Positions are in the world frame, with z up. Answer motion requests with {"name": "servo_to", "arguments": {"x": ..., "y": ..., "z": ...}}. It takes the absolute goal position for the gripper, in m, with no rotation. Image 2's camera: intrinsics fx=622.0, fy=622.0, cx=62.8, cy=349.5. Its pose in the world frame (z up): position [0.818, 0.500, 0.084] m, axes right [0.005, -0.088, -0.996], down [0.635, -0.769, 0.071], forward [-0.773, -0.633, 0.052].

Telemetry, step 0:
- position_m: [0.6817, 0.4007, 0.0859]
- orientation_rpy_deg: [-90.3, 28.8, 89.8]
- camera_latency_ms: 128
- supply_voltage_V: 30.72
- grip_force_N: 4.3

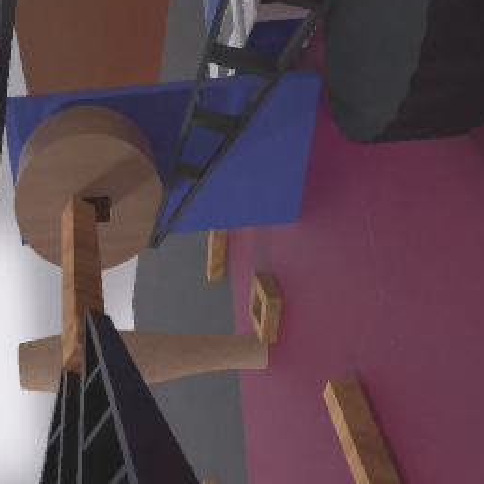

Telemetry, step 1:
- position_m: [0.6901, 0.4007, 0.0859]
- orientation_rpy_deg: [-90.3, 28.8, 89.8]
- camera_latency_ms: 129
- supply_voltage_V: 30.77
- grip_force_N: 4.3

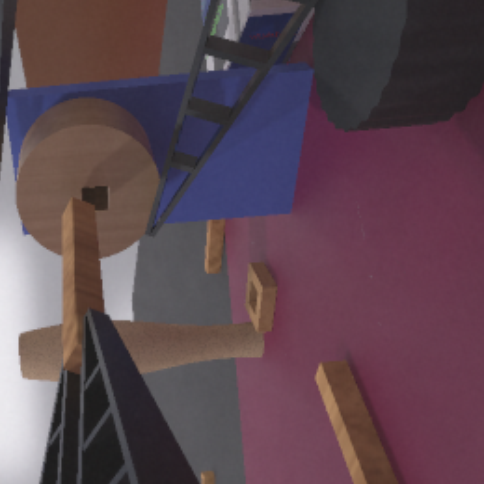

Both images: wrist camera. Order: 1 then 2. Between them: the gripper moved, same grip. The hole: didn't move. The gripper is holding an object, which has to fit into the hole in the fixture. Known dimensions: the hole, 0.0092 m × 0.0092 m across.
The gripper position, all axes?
[0.6901, 0.4007, 0.0859]
